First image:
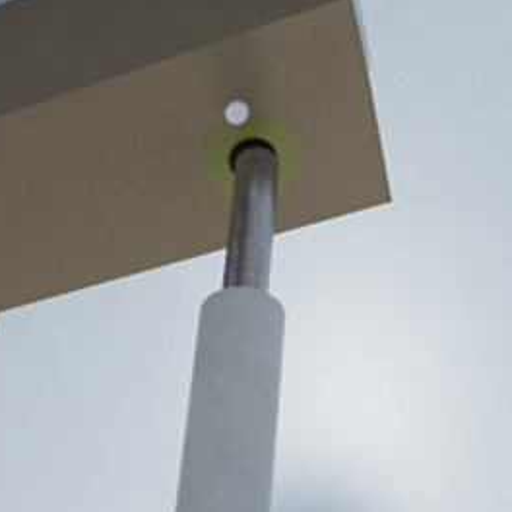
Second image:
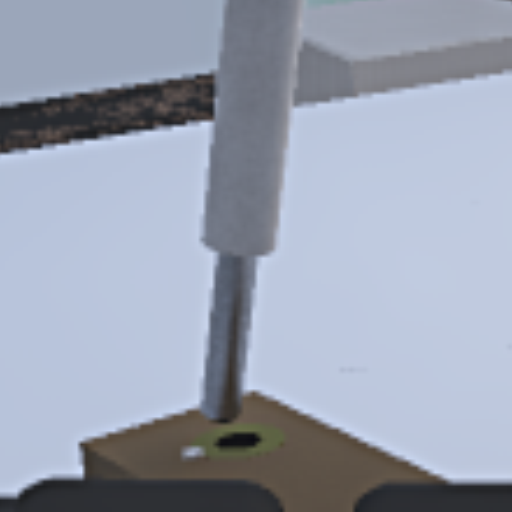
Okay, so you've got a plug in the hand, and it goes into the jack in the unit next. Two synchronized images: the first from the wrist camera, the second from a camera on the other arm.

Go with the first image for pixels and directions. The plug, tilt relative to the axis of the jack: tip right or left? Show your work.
Tip at (258, 160)
30 mm back along its center line: (230, 436)
If it were straight, that would be at (268, 391)
The difference has a component of 41.1 px left
At about 13.26 px/mm, that's 41.1 / 13.26 = 3.1 mm
Its back end leans asin(3.1 / 30) = 6° that way, so its tip points right
So: Right
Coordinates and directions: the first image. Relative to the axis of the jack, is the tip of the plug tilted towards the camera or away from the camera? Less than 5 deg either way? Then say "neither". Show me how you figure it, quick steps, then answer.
If it were straight, the plug would be seen about 32° from end-on
It's seen about 43° from end-on
Its back end leans 43 - 32 = 11° away from the camera, so its tip points towards the camera
So: Towards
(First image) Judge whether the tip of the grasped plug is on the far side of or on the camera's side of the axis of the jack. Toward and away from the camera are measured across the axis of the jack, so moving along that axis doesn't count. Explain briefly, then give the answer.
The first image: tip at (258, 160), jack at (252, 159)
The second image: tip at (220, 417), jack at (238, 441)
Let g be the gap along the axis, d the offset away from the first image's camera, and s the offset to the right in the first image
s ≈ 0.5 mm
In the first image it looks 0.2 mm out along the axis: 0.53 g + 0.85 d = 0.2
In the second image it looks 2.5 mm out along the axis: 0.93 g + 0.09 d + 0.35 s = 2.5
Solving: g = 2.6 mm, d = -1.4 mm
So: Camera's side
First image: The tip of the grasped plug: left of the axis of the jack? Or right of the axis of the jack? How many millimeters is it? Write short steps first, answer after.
Tip at (258, 160), jack at (252, 159)
Gap along the axis ≈ 2.7 mm
Pushed straight in, it lands at (257, 144)
Its miss has a component of 5.3 px right
Scale that way ≈ 10.69 px/mm
Offset = 5.3 / 10.69 = 0.5 mm
So: Right, 0.5 mm
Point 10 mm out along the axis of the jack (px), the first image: (255, 222)
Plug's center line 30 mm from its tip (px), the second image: (251, 122)
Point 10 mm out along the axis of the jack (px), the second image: (228, 345)
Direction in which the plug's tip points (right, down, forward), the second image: [-0.10, 0.93, 0.35]
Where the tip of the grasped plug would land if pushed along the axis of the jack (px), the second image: (222, 442)
